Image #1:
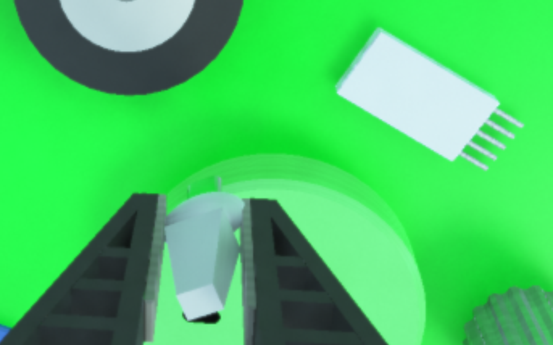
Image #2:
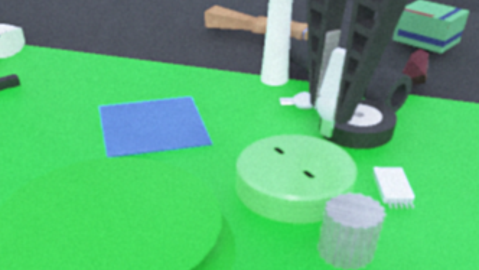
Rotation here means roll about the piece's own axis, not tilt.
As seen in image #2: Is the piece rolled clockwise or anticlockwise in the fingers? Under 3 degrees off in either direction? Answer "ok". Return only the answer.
Anticlockwise
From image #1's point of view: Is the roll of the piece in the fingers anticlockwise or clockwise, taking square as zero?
Anticlockwise
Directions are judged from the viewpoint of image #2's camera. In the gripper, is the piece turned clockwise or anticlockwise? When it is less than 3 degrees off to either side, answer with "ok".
Anticlockwise
